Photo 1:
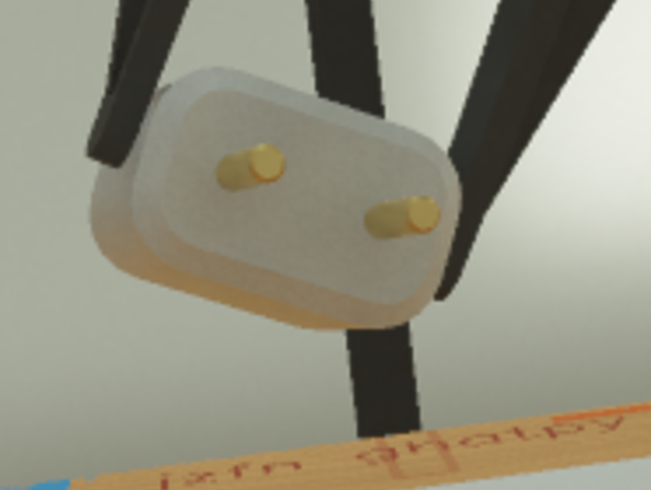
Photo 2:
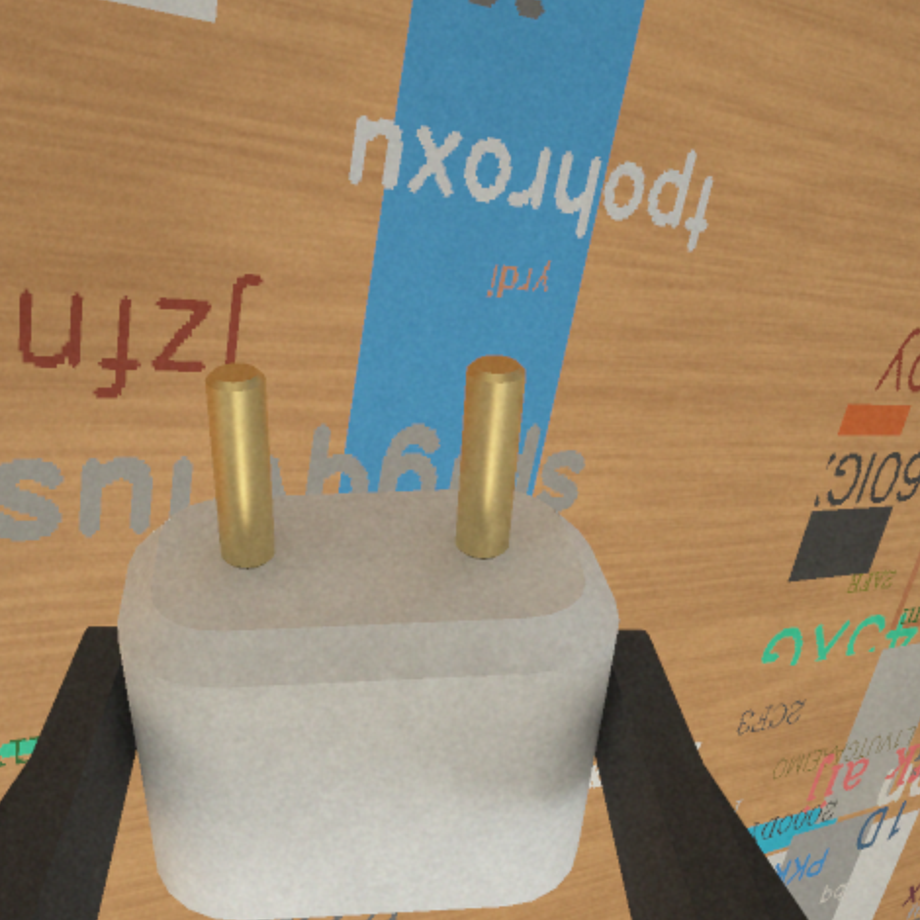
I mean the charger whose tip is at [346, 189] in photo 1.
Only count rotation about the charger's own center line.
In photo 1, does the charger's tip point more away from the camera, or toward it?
Toward
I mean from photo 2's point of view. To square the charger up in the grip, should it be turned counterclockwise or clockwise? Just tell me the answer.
Clockwise
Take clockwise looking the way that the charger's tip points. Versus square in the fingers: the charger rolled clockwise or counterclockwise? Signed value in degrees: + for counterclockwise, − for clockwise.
-5
